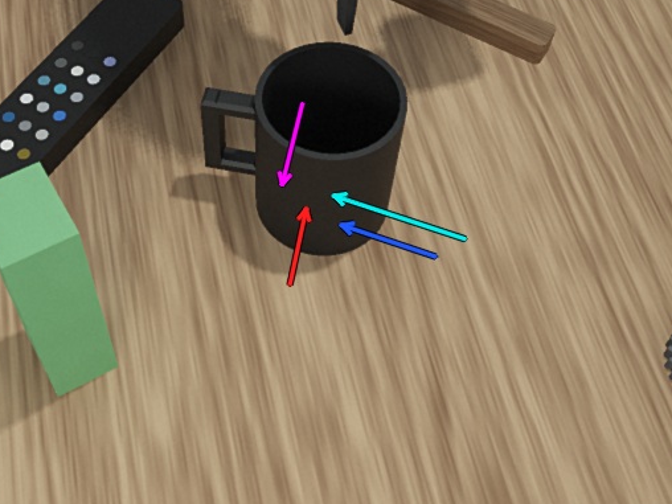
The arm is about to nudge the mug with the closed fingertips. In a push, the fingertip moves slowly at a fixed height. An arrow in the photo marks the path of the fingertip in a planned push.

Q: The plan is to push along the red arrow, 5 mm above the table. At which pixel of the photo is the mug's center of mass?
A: (313, 157)

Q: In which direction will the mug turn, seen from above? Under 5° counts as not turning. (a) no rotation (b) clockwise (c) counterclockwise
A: a
